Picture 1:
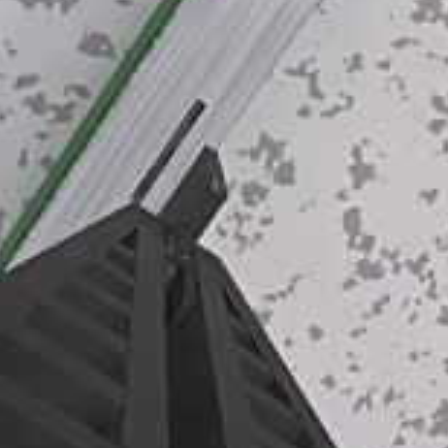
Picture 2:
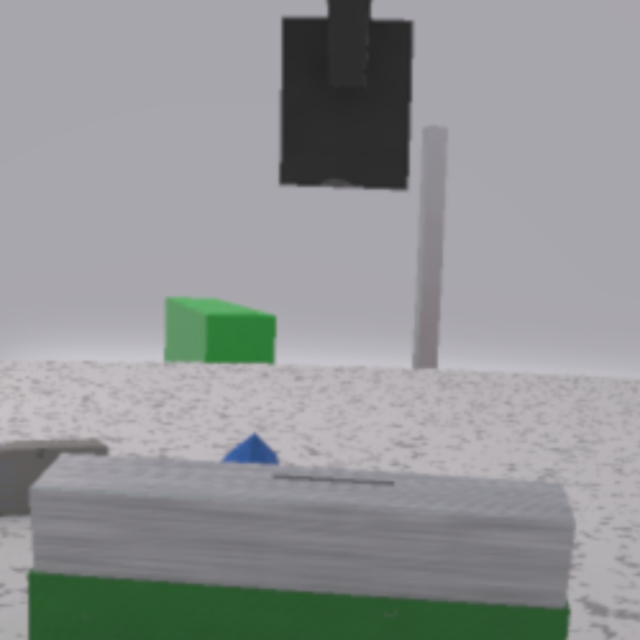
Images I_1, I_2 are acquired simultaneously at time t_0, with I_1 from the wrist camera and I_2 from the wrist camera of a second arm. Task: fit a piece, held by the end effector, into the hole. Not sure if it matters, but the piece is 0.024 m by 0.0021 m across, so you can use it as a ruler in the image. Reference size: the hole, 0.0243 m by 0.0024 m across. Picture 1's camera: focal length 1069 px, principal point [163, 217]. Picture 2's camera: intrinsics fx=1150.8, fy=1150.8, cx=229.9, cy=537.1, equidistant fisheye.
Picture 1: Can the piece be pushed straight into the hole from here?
Yes. It's lined up and straight, so slide it straight in.
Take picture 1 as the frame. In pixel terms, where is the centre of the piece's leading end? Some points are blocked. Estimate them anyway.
[165, 215]
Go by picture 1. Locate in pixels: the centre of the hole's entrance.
[168, 152]
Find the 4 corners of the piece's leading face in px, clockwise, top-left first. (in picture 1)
[205, 143], [217, 151], [126, 284], [115, 276]
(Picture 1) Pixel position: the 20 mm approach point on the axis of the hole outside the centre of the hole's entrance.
[167, 169]
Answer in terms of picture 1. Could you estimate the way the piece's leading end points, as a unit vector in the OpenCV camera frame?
[0.01, -0.22, 0.98]
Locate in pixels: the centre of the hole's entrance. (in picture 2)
[333, 480]
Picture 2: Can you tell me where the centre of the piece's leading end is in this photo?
[343, 187]
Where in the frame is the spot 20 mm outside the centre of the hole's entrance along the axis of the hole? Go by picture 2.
[337, 382]
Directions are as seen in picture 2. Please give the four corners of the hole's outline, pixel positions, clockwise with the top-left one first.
[273, 474], [394, 481], [394, 485], [272, 478]
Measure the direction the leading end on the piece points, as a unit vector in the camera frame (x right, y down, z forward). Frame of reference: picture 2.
[-0.01, 0.93, 0.37]
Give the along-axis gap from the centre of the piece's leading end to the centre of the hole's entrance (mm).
57.8
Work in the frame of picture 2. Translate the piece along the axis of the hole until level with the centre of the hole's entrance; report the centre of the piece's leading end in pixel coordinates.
[333, 480]
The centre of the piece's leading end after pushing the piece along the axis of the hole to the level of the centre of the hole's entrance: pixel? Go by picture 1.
[168, 152]
